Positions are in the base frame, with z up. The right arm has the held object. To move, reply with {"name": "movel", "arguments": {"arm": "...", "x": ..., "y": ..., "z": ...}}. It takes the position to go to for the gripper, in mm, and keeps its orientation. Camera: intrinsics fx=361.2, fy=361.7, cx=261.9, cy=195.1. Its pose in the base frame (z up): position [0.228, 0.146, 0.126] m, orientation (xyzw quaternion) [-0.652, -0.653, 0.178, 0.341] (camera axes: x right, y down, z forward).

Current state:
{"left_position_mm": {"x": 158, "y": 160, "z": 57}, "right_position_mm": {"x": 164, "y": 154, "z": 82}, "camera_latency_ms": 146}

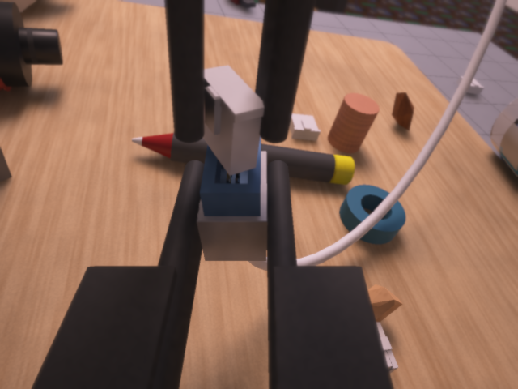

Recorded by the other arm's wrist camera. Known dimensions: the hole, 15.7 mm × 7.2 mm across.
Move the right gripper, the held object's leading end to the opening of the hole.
{"name": "movel", "arguments": {"arm": "right", "x": 165, "y": 155, "z": 81}}
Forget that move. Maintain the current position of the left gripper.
{"name": "movel", "arguments": {"arm": "left", "x": 158, "y": 160, "z": 57}}
